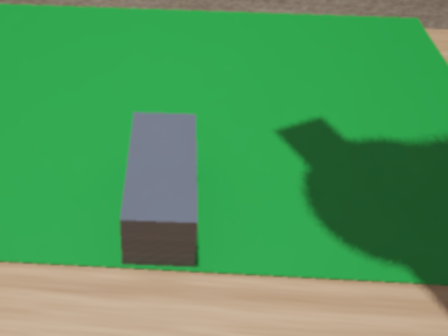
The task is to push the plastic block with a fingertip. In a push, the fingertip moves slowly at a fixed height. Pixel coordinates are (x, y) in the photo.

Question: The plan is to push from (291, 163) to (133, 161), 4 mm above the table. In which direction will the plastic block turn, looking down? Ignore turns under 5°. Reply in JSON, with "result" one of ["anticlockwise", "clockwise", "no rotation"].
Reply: {"result": "anticlockwise"}
